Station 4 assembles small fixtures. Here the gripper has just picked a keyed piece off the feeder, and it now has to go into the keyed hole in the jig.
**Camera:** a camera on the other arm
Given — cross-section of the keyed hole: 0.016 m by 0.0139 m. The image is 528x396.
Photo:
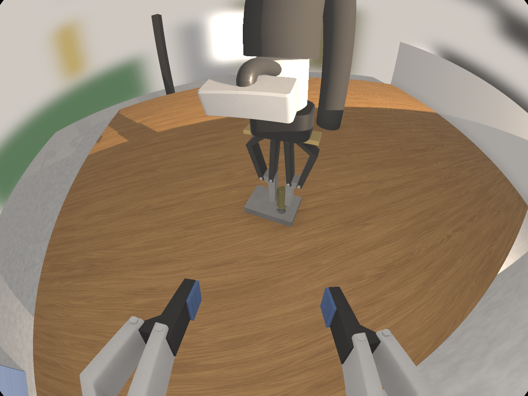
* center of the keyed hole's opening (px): (281, 210)
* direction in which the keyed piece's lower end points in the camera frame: [0.05, 0.67, 0.74]
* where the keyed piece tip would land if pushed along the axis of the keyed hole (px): (281, 209)
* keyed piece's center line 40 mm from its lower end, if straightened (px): (283, 190)

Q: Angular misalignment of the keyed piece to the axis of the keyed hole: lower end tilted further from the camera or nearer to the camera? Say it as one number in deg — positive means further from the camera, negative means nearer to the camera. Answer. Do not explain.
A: -1

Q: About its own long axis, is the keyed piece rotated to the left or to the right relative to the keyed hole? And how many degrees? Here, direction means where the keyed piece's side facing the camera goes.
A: Unclear from this view: somewhere between 25° left and 7° right. A closer look or another angle would help.

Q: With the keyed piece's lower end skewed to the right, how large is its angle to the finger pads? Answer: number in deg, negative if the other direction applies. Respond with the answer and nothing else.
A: 0

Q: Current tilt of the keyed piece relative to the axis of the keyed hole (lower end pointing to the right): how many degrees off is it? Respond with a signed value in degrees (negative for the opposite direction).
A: 2
